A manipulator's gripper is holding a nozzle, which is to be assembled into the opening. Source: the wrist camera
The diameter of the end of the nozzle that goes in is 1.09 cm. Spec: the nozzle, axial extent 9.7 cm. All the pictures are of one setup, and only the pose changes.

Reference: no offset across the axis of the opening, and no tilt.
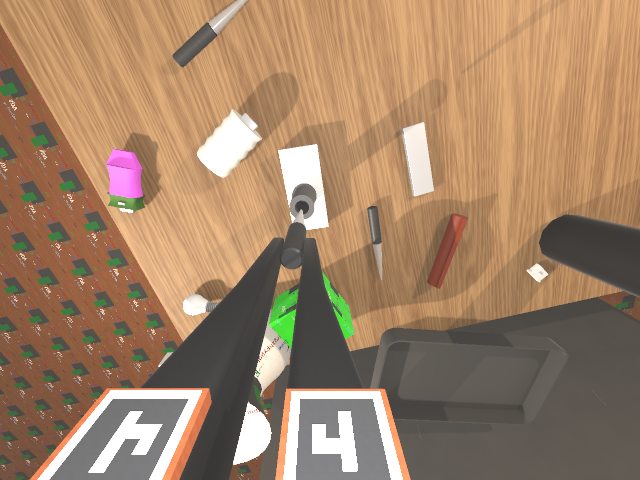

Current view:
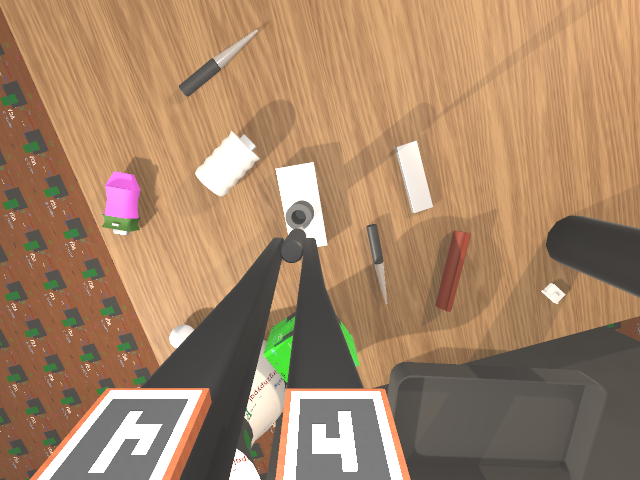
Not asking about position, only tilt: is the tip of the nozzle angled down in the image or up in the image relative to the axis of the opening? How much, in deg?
0.0°
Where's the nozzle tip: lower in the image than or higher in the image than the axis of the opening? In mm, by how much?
8.8 mm lower
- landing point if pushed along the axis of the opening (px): (301, 227)
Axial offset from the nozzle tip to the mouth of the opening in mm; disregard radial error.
Hard to tell from nearly end-on: about 0 to 7 mm. A look from the side would help.

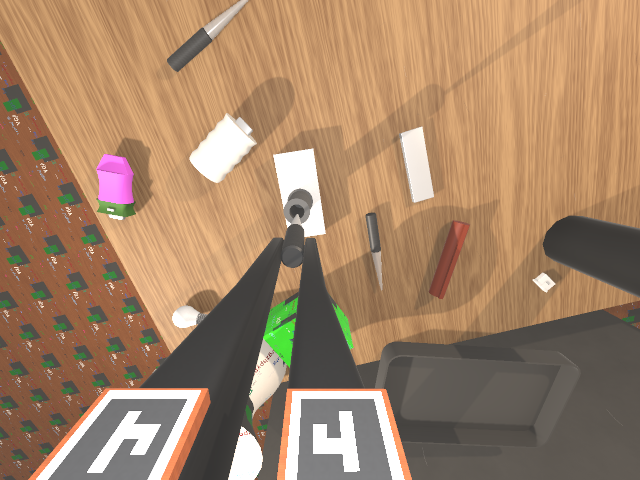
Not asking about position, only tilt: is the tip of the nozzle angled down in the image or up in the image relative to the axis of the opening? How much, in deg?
0.2° up
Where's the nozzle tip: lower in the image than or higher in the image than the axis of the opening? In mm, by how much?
3.0 mm lower
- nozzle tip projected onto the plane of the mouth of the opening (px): (297, 215)
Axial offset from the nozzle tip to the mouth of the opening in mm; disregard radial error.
Hard to tell from nearly end-on: about 0 to 6 mm. A look from the side would help.
